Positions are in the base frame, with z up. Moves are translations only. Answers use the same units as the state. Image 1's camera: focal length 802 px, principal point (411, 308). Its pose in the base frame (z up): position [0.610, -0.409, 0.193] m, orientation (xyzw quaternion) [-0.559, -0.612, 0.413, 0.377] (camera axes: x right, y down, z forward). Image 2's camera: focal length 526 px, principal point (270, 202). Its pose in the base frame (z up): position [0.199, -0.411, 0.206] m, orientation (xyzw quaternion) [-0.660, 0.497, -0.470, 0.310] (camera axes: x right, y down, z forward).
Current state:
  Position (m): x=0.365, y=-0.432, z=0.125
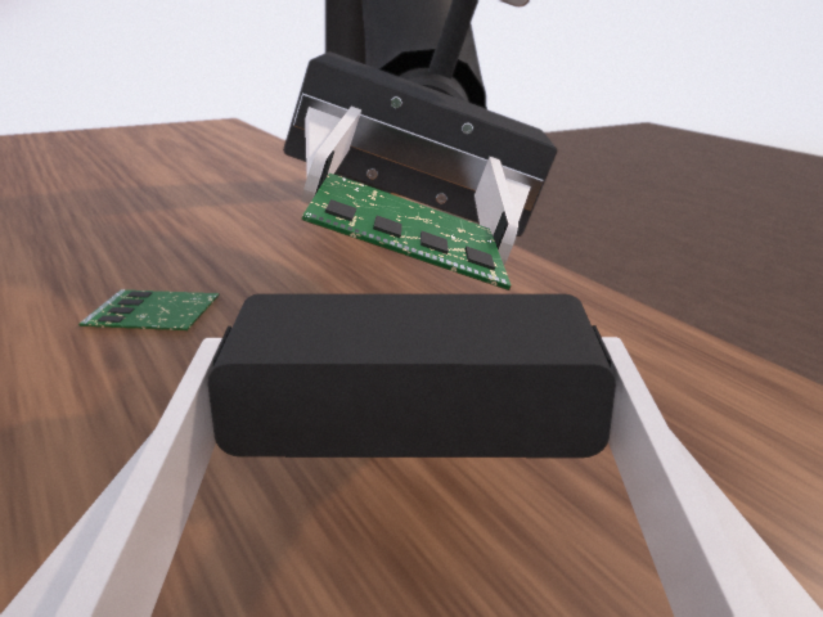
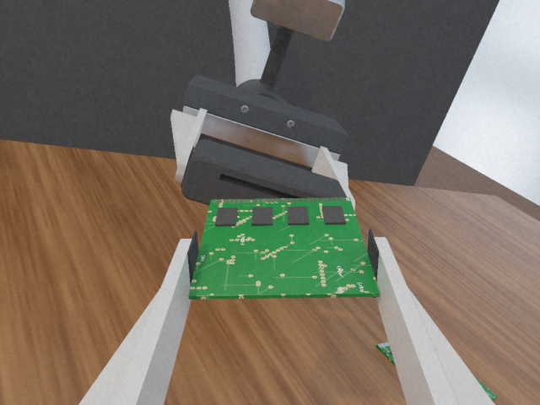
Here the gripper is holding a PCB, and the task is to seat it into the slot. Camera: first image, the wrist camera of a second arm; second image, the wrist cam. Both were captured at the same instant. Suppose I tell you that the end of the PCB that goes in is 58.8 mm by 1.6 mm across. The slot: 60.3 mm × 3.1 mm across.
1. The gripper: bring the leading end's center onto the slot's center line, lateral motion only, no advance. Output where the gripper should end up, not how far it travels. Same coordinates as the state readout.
x=0.365, y=-0.436, z=0.119

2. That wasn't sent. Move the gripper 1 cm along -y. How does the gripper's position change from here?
x=0.000, y=-0.010, z=0.000
